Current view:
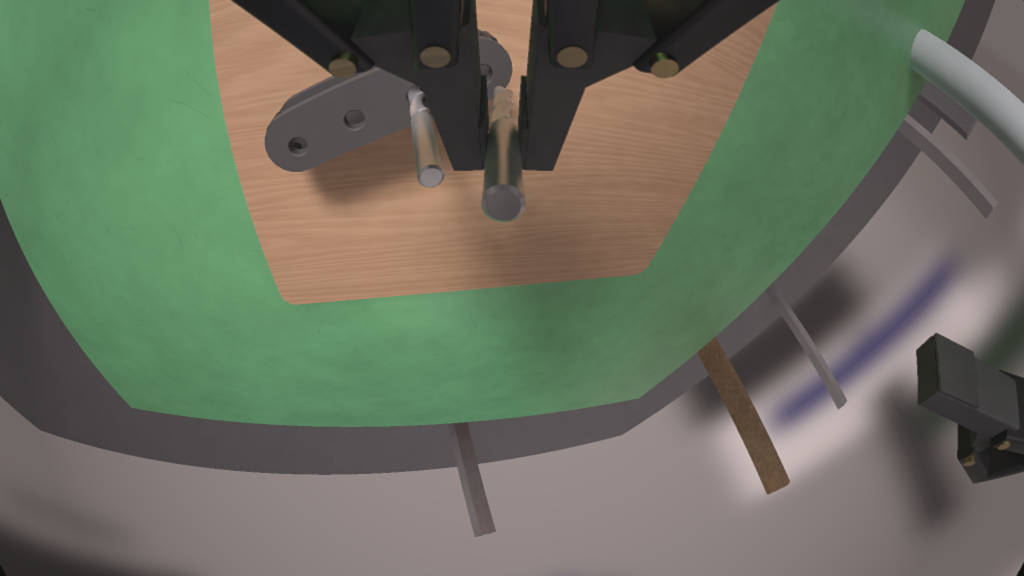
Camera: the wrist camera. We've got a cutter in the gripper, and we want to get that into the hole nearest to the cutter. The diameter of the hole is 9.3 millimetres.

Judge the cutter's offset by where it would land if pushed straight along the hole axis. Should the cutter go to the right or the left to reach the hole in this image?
The left
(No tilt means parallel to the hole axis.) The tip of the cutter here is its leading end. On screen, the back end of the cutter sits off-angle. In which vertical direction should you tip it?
Down
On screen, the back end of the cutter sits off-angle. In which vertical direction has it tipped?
Up
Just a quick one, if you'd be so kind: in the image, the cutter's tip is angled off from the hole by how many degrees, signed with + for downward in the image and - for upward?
+8°
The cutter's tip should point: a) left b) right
a
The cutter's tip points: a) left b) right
b
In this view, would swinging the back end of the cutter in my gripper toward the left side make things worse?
Yes
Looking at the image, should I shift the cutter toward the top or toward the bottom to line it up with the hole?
Shift it toward the top of the image.
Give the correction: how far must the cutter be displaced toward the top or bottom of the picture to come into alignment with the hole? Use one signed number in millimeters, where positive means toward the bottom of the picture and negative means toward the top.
-1.8 mm
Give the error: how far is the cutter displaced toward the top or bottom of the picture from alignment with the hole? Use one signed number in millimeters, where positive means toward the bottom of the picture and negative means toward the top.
+1.8 mm
